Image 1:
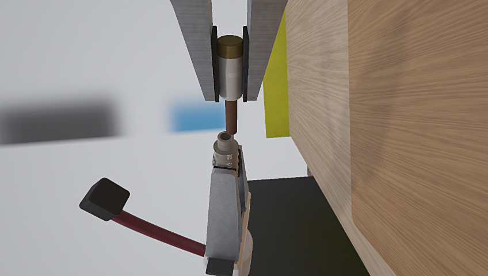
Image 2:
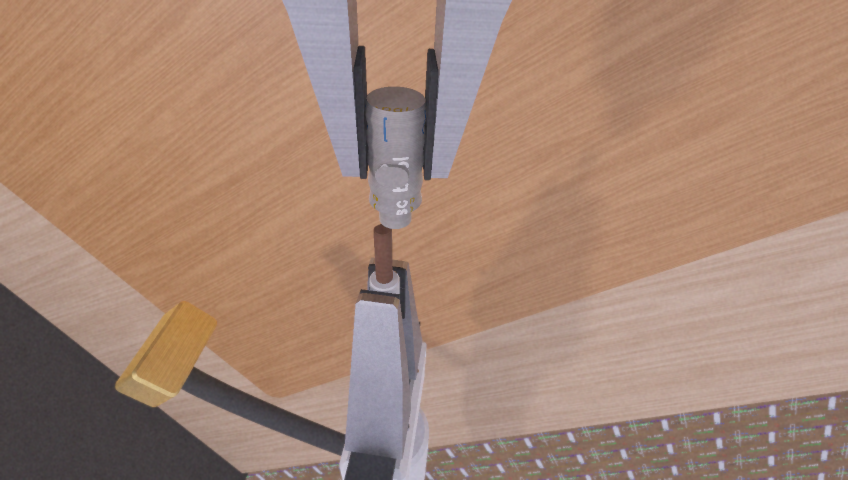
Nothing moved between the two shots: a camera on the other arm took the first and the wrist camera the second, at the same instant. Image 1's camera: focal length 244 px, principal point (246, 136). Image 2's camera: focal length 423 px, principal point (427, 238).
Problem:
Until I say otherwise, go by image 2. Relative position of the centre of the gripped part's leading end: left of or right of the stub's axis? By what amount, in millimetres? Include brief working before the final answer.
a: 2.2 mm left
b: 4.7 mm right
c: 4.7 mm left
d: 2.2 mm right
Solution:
Leading end at (395, 219), stub at (382, 229)
Gap along the axis ≈ 9.2 mm
Pushed straight on, it lands at (395, 238)
Its miss has a component of 12.7 px right
Scale that way ≈ 2.68 px/mm
Offset = 12.7 / 2.68 = 4.7 mm
Final answer: b
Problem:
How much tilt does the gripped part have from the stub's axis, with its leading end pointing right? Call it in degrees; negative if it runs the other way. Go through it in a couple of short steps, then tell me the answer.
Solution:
Leading end at (395, 219)
30 mm back along its center line: (395, 144)
If it were straight, that would be at (394, 144)
The difference has a component of 1.1 px right
At about 3.25 px/mm, that's 1.1 / 3.25 = 0.3 mm
Its tail end leans asin(0.3 / 30) = 1° that way, so its leading end points left
Final answer: -1
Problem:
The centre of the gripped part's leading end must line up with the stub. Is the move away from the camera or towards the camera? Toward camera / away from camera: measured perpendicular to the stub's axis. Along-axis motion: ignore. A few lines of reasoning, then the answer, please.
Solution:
Image 2: leading end at (395, 219), stub at (382, 229)
Image 1: leading end at (225, 136), stub at (231, 131)
Let g be the gap along the axis, d the offset away from image 2's camera, and s the offset to the right in image 2
s ≈ 4.7 mm
In image 2 it looks 3.4 mm out along the axis: 0.75 g + 0.66 d - 0.01 s = 3.4
In image 1 it looks -4.1 mm across the axis (right is positive): 0.98 d + 0.21 s = -4.1
Solving: g = 9.2 mm, d = -5.2 mm
Final answer: Away
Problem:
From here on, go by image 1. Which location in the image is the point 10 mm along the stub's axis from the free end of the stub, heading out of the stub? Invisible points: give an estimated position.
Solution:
(231, 142)
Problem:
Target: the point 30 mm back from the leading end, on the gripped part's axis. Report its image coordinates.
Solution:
(226, 164)
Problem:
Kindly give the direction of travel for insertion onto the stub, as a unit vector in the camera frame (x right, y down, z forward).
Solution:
[0.03, -0.73, -0.68]
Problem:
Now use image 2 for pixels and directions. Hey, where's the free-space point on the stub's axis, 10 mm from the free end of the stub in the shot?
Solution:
(381, 208)
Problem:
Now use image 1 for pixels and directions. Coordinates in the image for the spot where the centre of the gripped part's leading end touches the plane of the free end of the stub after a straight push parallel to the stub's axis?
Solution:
(225, 126)
